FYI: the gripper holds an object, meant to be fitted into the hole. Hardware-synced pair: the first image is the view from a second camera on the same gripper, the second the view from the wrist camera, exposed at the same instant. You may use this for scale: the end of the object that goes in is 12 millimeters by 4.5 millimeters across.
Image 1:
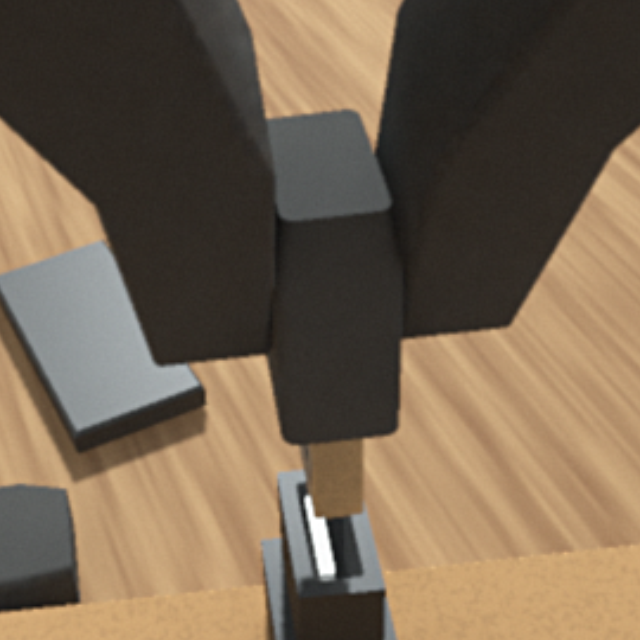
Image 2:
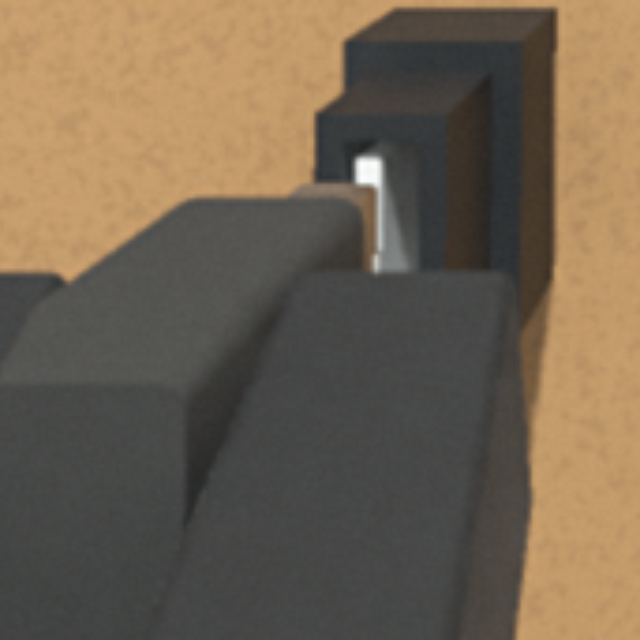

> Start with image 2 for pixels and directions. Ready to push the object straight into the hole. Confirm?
Yes. It's lined up and straight, so guide it straight in.
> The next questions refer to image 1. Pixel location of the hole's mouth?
(328, 527)
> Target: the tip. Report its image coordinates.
(327, 468)
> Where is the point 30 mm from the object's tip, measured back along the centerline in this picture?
(322, 208)
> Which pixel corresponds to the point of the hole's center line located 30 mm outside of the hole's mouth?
(324, 293)
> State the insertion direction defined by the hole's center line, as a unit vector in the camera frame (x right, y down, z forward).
[0.11, 0.77, 0.63]
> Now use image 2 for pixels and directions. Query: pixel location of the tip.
(337, 291)
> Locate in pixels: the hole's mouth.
(379, 244)
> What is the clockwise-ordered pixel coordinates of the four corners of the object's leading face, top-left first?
(298, 182), (379, 182), (376, 401), (295, 401)
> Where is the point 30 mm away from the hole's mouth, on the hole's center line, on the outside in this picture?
(201, 435)
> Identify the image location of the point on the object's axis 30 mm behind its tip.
(123, 520)
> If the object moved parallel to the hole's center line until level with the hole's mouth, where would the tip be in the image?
(379, 246)
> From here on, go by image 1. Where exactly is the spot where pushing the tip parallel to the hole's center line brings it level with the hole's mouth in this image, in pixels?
(328, 528)
